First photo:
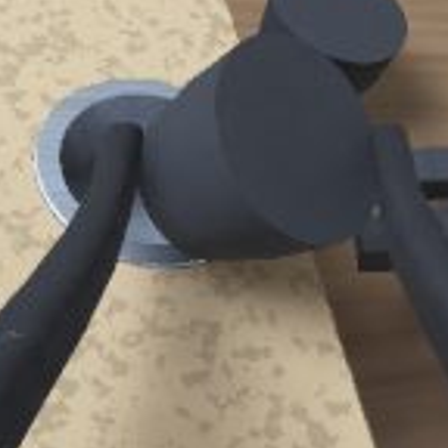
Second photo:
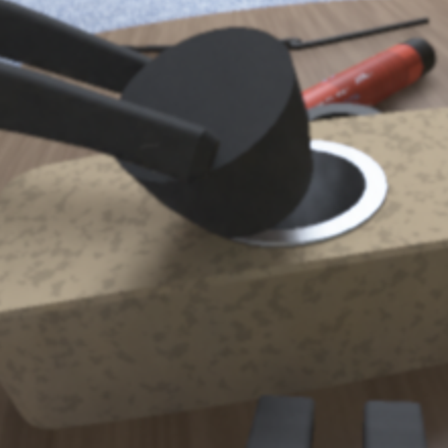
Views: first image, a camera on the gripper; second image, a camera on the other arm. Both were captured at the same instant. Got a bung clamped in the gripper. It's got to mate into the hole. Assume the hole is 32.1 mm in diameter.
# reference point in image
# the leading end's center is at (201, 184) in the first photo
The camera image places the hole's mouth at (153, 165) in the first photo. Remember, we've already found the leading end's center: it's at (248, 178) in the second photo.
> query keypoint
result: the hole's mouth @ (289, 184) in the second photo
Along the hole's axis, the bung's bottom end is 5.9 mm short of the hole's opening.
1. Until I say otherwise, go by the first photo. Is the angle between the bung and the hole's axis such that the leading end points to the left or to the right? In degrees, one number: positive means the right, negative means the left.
-25.9
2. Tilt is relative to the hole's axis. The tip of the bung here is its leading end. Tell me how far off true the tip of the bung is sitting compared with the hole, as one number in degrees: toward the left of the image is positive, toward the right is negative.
25.9°
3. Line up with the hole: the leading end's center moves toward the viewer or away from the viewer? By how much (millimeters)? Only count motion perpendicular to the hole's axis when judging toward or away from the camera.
Away, 4.6 mm
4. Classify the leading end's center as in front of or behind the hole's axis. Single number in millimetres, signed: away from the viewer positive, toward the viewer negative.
-4.6
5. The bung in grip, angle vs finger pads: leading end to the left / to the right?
Left
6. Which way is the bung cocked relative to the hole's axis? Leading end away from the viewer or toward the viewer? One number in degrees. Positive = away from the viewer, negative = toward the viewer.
+4.8
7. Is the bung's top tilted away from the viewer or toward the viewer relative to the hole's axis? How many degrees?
Toward, 4.8°
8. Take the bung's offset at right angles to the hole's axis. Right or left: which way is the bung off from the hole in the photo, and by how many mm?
Right, 8.7 mm
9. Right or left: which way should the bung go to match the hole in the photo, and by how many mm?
Left, 8.7 mm
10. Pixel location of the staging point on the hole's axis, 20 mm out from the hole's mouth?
(181, 90)
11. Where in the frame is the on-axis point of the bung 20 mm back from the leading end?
(283, 145)
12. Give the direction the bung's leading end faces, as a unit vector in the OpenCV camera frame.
[-0.64, 0.31, 0.70]
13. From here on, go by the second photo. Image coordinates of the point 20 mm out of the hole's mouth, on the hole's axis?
(282, 95)
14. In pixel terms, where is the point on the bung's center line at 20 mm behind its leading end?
(207, 113)
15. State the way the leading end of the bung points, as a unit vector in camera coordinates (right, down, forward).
[0.21, 0.44, 0.87]
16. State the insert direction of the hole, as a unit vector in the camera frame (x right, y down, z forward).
[0.01, 0.78, 0.63]
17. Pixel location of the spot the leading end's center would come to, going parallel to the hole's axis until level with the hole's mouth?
(252, 204)
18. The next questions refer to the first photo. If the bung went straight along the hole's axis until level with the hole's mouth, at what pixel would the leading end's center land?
(191, 204)
